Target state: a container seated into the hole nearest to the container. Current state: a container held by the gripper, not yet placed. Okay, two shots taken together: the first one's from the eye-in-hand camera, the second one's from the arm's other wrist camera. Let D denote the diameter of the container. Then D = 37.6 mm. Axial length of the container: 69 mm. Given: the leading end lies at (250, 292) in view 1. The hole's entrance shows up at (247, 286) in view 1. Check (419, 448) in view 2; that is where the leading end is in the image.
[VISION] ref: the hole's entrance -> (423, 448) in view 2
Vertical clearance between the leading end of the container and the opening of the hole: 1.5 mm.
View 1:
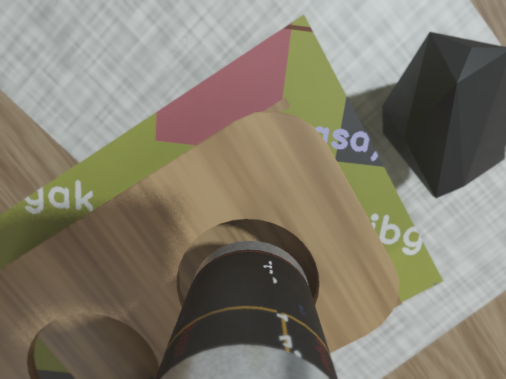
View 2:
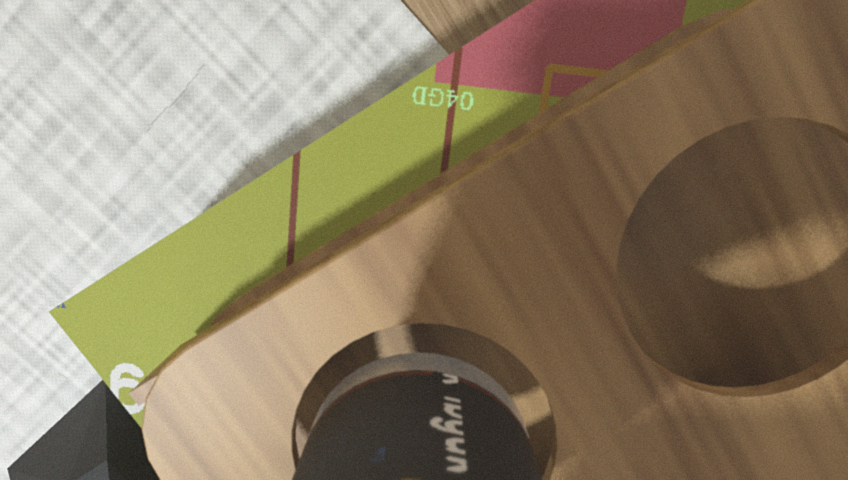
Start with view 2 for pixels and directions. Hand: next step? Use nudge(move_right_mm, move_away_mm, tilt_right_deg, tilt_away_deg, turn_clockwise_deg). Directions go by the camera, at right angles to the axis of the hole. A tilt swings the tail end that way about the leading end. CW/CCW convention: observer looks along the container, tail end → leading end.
nudge(0.8, 1.0, 0, 0, 0)
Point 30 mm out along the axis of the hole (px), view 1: (244, 356)
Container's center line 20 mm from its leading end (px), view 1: (248, 334)
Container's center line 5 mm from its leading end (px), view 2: (418, 465)
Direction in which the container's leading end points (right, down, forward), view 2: [0.01, -0.23, 0.97]
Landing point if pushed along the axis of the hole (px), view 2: (419, 443)
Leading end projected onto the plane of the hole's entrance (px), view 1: (250, 289)
